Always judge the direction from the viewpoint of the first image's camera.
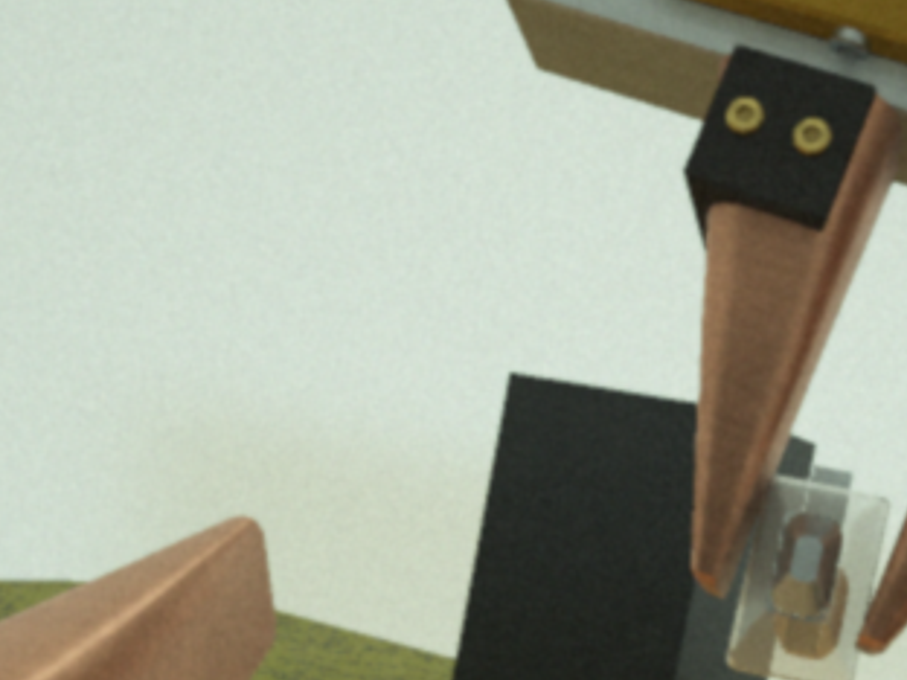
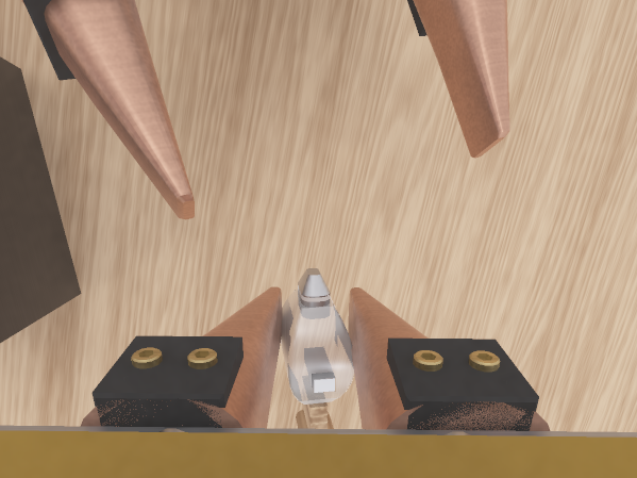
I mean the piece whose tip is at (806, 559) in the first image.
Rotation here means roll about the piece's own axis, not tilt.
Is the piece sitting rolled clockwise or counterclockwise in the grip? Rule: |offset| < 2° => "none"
Counterclockwise
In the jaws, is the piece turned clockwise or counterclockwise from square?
Counterclockwise
